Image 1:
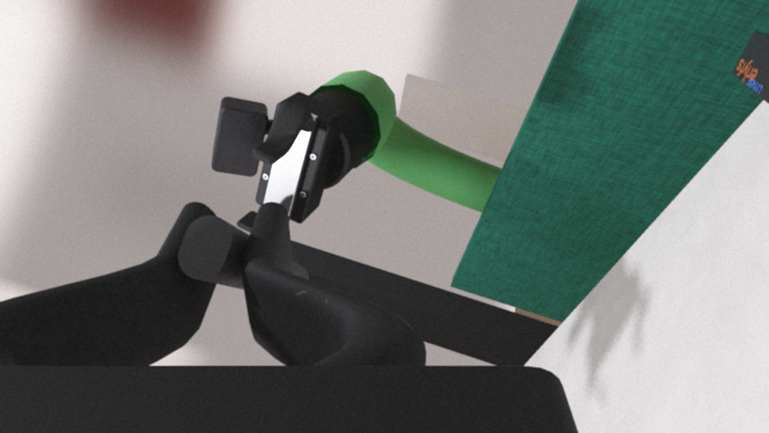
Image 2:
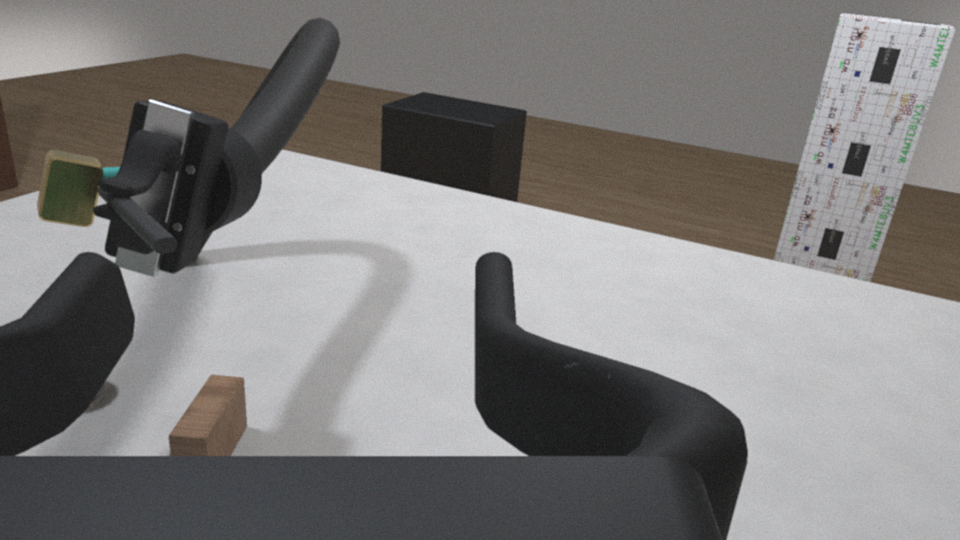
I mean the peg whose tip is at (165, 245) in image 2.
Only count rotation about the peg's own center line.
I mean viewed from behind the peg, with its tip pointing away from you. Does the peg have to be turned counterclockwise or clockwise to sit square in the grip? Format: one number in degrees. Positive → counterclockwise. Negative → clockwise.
18
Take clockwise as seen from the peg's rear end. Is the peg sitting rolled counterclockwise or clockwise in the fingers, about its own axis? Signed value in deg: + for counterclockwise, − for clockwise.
-18
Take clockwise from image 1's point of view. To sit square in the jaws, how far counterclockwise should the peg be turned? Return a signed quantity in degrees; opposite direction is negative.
18
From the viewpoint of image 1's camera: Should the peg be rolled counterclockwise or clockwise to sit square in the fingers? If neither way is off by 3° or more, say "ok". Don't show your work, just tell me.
counterclockwise
